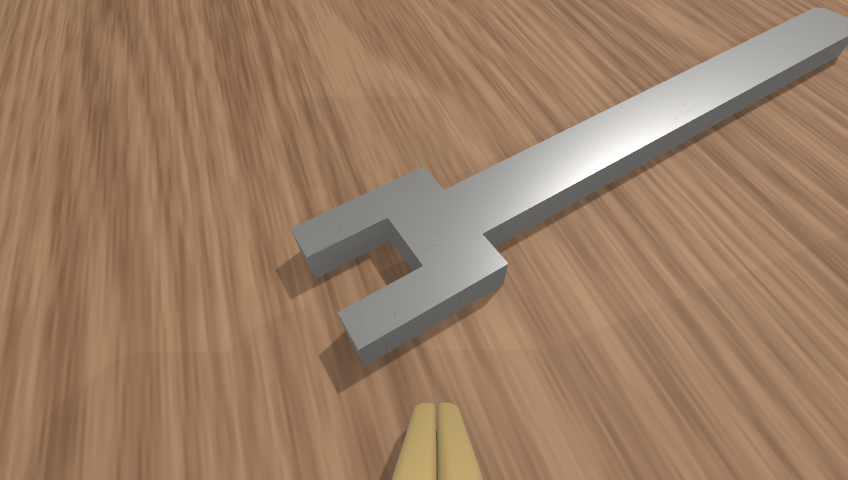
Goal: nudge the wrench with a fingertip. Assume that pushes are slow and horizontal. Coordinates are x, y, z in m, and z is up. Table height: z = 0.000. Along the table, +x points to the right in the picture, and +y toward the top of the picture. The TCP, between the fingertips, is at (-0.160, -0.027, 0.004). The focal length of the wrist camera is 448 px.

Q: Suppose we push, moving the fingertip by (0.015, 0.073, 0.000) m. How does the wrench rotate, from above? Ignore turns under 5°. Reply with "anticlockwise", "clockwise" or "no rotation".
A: clockwise

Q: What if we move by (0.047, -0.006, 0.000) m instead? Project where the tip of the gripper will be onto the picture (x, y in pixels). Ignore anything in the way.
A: (657, 441)
